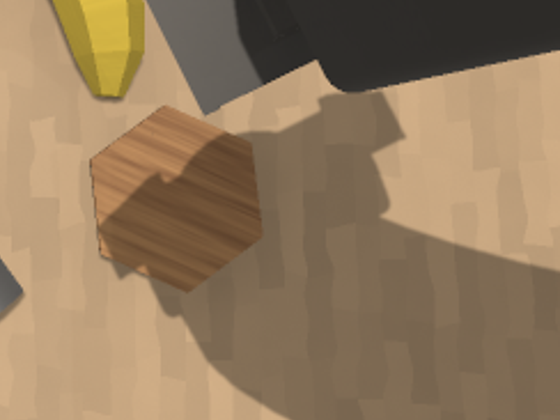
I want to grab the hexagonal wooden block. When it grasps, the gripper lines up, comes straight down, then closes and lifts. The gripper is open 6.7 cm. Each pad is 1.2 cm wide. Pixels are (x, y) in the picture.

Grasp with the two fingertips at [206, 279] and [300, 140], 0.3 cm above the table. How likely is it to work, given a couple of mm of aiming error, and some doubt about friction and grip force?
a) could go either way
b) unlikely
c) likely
b
